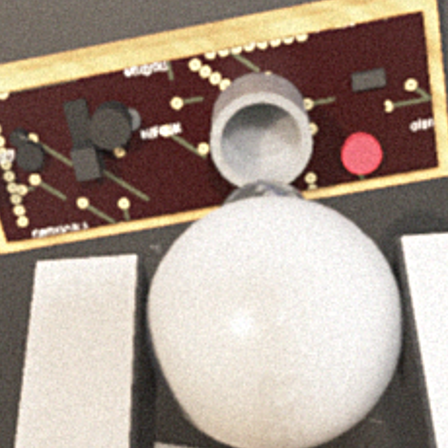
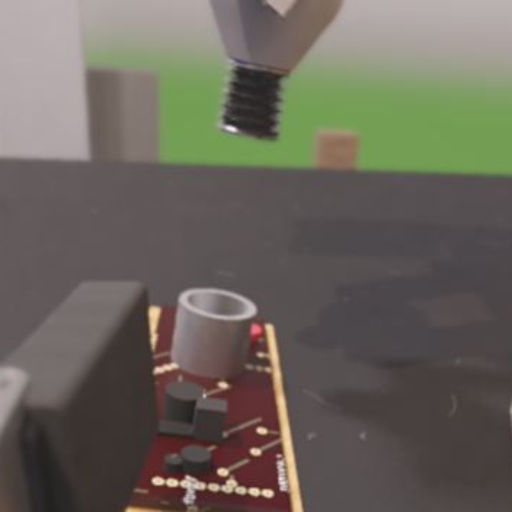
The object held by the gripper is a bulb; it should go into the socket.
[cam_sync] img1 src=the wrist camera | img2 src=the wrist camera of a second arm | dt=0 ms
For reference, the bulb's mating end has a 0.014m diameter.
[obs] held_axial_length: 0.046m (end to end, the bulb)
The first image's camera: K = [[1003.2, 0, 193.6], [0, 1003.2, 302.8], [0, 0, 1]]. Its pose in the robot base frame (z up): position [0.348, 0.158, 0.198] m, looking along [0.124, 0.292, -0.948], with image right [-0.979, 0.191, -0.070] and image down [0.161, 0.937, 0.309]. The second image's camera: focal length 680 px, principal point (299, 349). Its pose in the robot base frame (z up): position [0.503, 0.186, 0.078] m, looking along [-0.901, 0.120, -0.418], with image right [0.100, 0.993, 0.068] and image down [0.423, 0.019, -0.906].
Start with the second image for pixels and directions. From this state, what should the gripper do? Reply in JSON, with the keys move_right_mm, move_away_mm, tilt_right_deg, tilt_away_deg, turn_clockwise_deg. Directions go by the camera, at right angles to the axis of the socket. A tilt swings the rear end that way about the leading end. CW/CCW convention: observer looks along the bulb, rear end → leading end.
{"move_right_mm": -0.1, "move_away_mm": 0.0, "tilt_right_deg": 0, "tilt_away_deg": 0, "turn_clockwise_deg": 0}
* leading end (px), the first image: (266, 223)
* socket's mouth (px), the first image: (261, 142)
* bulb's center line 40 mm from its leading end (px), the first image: (275, 361)
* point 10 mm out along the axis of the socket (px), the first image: (262, 160)
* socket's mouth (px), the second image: (218, 303)
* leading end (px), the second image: (247, 133)
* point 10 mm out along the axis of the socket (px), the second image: (225, 263)
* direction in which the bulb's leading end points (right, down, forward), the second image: [-0.21, 0.89, 0.40]
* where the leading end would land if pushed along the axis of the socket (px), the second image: (218, 303)
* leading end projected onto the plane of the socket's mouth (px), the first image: (261, 143)
